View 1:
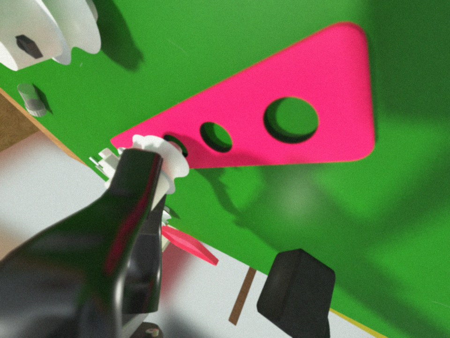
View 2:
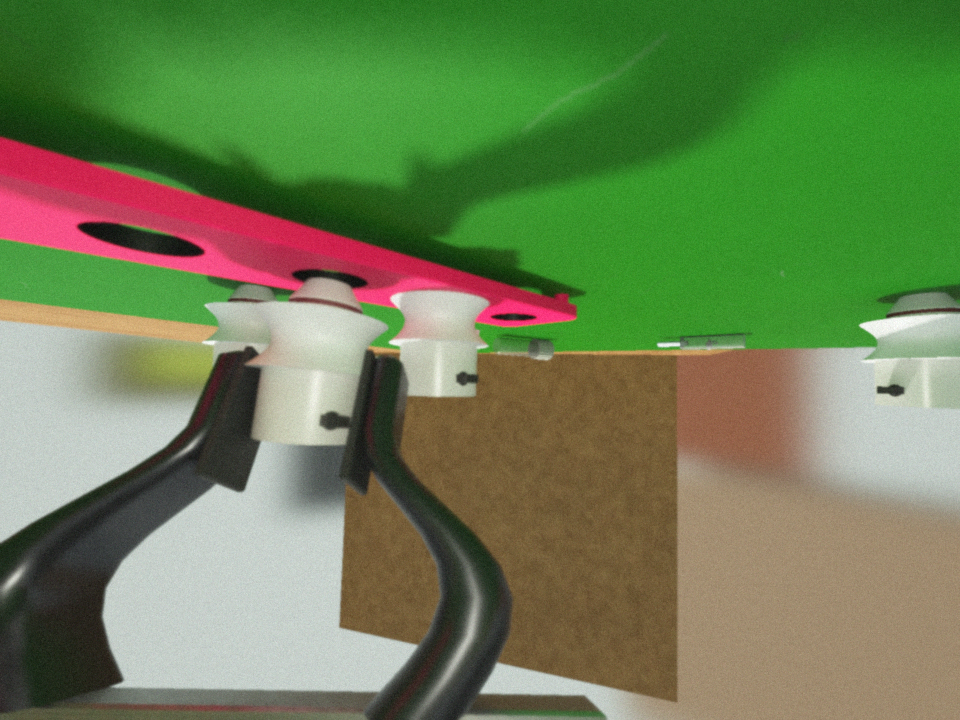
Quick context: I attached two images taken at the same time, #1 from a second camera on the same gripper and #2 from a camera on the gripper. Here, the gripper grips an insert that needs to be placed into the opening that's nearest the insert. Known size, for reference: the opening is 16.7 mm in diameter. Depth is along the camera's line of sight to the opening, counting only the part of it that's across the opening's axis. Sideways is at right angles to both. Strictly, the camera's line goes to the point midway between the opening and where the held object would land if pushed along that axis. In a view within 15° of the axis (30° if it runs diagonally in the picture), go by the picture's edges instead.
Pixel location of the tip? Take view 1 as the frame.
x=174, y=148
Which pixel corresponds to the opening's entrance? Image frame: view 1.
x=175, y=146
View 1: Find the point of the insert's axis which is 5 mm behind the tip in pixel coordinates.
x=168, y=154
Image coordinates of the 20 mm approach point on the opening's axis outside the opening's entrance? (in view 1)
x=150, y=172
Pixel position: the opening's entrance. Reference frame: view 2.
x=331, y=279
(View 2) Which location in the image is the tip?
x=330, y=285
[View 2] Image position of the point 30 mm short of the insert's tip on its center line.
x=311, y=414
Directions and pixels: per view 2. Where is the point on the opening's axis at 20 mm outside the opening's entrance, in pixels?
x=326, y=365
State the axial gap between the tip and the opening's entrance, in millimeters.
1.3 mm
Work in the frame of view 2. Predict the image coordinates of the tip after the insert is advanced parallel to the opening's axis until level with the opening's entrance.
x=330, y=279
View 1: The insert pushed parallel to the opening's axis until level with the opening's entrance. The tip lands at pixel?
x=175, y=146
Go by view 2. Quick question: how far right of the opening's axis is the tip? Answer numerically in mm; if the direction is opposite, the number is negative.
-0.2
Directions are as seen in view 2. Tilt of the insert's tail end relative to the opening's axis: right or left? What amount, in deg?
Left, 4.6°
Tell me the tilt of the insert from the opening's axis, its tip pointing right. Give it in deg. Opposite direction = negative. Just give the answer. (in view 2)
+4.6
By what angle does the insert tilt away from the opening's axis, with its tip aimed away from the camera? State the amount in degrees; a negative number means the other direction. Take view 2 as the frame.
+2.3
